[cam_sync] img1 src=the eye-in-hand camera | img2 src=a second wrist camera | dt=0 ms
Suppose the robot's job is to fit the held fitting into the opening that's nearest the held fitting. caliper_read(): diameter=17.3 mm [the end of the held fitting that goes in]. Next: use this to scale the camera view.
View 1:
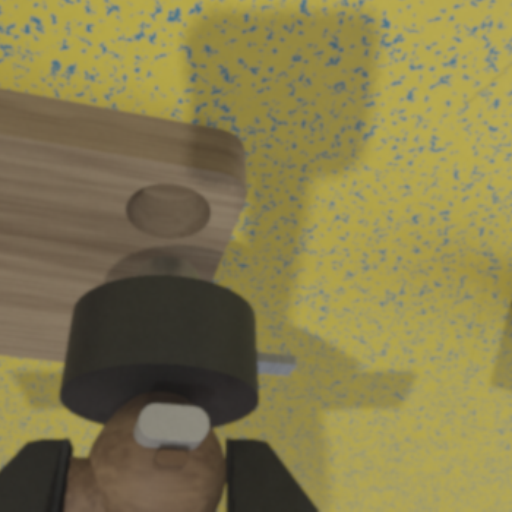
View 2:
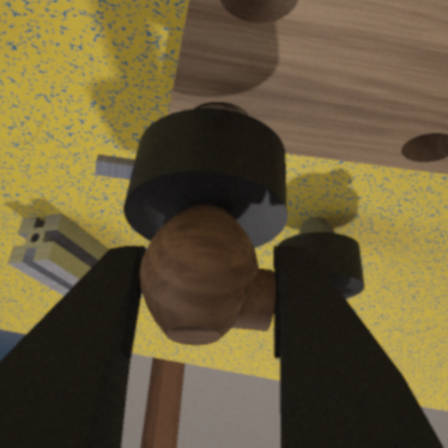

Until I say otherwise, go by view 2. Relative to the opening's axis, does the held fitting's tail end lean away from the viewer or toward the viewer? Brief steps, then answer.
Tip at (216, 119)
50 mm back along its center line: (195, 319)
If it were straight, that would be at (198, 327)
The difference has a component of 6.1 px toward the viewer
At about 1.35 px/mm, that's 6.1 / 1.35 = 4.5 mm
Its tail end leans asin(4.5 / 50) = 5° that way, so its tip points away from the viewer
So: toward
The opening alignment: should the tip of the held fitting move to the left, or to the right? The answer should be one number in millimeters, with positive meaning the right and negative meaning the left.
0.9
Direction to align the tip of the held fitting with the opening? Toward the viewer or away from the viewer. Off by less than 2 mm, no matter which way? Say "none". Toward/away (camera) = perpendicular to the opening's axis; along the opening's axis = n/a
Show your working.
View 2: tip at (216, 119), opening at (219, 119)
View 1: tip at (167, 270), opening at (168, 212)
Let g be the gap along the axis, d the offset away from view 2's camera, and s the offset to the right in view 2
s ≈ -0.9 mm
In view 2 it looks -0.1 mm out along the axis: 0.84 g + 0.55 d = -0.1
In view 1 it looks 12.7 mm out along the axis: 0.76 g - 0.65 d = 12.7
Solving: g = 7.2 mm, d = -11.1 mm
So: away
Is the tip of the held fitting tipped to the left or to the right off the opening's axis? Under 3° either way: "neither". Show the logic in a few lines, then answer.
Tip at (216, 119)
50 mm back along its center line: (195, 319)
If it were straight, that would be at (198, 327)
The difference has a component of 3.8 px to the left
At about 4.98 px/mm, that's 3.8 / 4.98 = 0.8 mm
Its tail end leans asin(0.8 / 50) = 1° that way, so its tip points to the right
So: neither
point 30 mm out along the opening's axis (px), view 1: (158, 338)
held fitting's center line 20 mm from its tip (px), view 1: (162, 358)
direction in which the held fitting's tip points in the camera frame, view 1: [0.00, -0.76, 0.65]
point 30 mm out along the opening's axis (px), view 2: (211, 218)
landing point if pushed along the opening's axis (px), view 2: (218, 97)
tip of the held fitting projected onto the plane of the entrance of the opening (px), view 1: (169, 244)
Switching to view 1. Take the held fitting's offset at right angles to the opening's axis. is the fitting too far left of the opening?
no
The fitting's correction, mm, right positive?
-0.8 mm
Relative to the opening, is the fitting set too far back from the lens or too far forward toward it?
Too far back from the lens, 11.2 mm.
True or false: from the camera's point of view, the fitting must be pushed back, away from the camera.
False
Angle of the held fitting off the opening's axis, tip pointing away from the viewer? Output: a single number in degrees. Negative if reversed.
-5
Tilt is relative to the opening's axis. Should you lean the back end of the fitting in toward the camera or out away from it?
toward
